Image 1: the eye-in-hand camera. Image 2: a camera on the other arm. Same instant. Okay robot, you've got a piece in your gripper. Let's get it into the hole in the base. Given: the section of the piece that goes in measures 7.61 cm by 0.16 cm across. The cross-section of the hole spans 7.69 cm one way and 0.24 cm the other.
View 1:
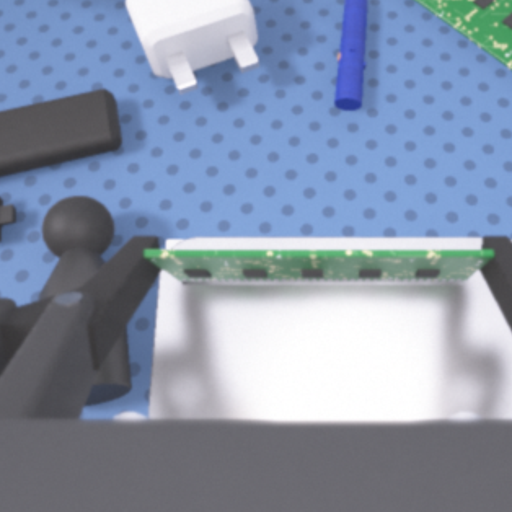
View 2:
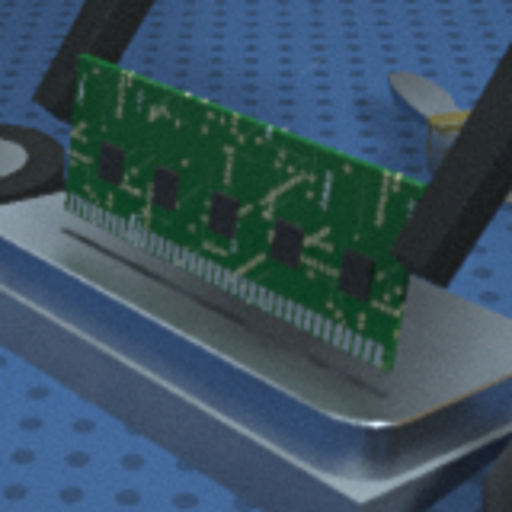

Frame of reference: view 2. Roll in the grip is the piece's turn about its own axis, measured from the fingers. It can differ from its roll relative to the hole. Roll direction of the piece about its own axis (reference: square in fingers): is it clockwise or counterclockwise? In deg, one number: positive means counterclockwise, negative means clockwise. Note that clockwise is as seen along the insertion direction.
0

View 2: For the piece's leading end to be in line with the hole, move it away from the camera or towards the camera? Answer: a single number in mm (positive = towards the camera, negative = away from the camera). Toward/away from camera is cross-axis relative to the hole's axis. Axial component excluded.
0

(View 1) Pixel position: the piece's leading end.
(322, 278)

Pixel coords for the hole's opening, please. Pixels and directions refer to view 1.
(322, 280)

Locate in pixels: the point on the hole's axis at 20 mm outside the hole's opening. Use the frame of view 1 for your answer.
(321, 266)

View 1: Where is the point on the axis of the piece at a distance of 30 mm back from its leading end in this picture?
(319, 253)

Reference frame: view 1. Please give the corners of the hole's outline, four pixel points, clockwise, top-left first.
(185, 276), (460, 276), (460, 284), (184, 284)

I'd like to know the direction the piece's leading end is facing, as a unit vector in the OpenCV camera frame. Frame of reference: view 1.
[0.00, 0.29, 0.96]

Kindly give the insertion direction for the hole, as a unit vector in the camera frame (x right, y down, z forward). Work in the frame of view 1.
[0.00, 0.29, 0.96]

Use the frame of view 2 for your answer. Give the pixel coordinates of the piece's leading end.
(210, 281)

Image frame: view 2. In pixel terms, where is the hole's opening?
(206, 303)

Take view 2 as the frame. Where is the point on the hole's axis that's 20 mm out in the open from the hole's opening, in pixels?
(221, 197)

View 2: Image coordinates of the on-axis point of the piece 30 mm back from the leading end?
(232, 117)

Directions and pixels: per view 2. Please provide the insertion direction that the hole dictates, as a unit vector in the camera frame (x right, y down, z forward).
[-0.08, 0.94, 0.33]

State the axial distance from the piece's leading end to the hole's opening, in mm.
4 mm

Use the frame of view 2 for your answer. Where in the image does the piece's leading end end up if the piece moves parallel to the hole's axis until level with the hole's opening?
(207, 303)

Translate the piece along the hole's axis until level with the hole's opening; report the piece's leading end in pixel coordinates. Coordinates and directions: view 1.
(322, 281)
